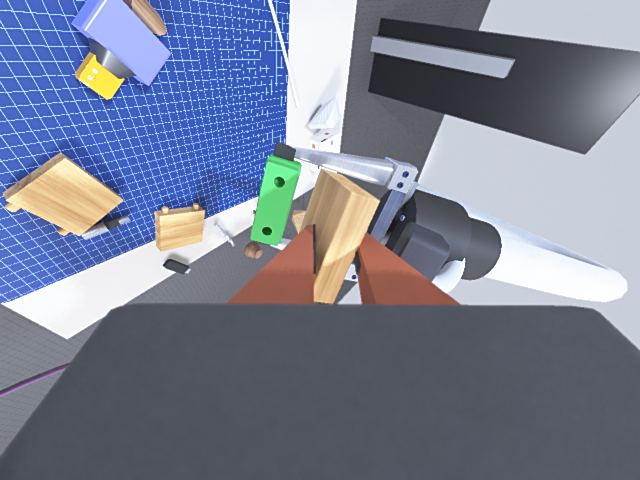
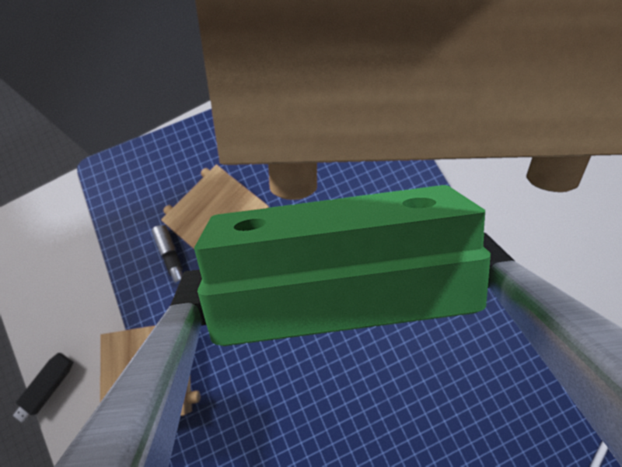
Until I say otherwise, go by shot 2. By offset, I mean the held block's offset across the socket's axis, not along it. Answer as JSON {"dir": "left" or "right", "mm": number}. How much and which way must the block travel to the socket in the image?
{"dir": "left", "mm": 15.6}
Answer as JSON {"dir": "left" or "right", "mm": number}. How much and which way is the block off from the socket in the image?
{"dir": "right", "mm": 15.6}
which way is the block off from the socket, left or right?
right
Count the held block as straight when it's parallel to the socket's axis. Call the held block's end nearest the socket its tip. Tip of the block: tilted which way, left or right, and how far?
7° to the left
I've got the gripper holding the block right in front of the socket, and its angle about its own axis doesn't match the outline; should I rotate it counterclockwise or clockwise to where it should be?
Rotate it 2° counterclockwise.
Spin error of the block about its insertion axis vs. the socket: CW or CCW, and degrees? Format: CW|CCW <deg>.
CW 2
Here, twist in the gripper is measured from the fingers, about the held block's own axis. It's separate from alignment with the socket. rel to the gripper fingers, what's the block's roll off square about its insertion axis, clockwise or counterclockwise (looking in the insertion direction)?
clockwise
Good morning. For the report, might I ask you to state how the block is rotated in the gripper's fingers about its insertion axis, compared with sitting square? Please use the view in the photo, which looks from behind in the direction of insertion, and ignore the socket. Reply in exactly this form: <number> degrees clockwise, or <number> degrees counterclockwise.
18 degrees clockwise
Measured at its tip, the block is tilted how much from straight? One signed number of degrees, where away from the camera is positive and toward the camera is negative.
+9°
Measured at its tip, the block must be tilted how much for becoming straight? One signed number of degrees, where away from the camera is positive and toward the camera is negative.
-9°
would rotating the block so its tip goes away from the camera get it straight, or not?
no
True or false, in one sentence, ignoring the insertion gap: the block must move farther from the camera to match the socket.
True, it must move farther from the camera.
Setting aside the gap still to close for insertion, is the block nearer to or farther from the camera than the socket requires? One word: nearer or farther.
nearer
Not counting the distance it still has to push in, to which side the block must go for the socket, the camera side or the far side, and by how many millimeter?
To the far side, 23.6 mm.
